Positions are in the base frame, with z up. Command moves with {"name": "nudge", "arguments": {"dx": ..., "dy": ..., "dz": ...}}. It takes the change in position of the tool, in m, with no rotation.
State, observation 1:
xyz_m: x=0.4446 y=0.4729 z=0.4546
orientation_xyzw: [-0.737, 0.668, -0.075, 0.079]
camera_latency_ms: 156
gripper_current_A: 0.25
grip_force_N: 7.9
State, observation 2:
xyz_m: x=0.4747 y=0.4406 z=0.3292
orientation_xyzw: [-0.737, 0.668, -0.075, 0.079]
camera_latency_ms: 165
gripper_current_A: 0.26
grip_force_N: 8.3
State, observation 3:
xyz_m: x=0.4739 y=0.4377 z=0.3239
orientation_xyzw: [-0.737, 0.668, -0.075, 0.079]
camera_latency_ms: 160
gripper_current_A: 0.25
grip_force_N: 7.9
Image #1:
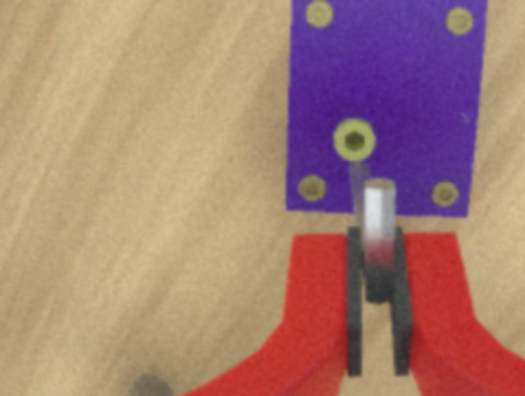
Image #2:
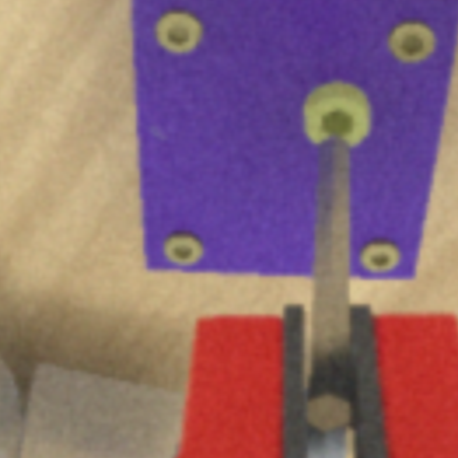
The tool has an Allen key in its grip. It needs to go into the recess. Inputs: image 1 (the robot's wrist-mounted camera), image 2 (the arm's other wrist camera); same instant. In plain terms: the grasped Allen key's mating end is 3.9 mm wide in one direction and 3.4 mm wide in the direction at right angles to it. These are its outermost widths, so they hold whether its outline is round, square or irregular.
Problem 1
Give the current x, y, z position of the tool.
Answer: x=0.4739 y=0.4377 z=0.3239

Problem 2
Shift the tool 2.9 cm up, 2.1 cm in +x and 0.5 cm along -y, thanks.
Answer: {"name": "nudge", "arguments": {"dx": 0.0210, "dy": -0.0050, "dz": 0.0290}}

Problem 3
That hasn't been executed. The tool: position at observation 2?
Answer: x=0.4747 y=0.4406 z=0.3292

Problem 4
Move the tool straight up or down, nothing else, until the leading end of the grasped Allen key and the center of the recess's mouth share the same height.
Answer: {"name": "nudge", "arguments": {"dx": 0.0000, "dy": 0.0000, "dz": -0.0079}}
